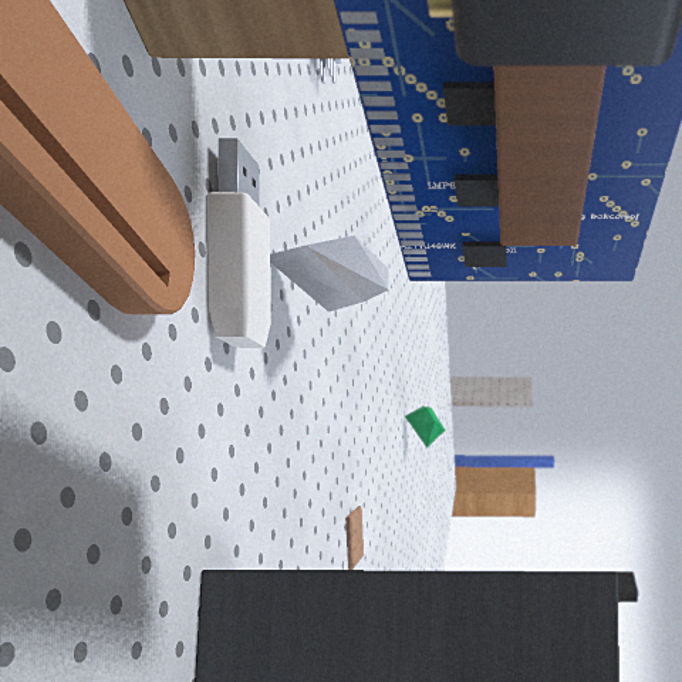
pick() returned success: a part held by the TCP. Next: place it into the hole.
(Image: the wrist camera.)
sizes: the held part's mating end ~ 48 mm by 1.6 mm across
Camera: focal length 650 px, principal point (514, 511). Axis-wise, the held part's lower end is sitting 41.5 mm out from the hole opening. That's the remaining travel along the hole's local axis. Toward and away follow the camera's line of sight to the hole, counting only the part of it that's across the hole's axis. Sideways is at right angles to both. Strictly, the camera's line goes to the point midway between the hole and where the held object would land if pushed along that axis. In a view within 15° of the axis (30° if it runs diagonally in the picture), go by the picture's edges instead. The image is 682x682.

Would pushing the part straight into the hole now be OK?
Yes. It's lined up and straight, so push it straight in.
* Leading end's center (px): (380, 171)
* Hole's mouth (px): (75, 173)
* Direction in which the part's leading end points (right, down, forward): [-1.00, 0.00, 0.00]
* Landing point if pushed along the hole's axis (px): (73, 170)
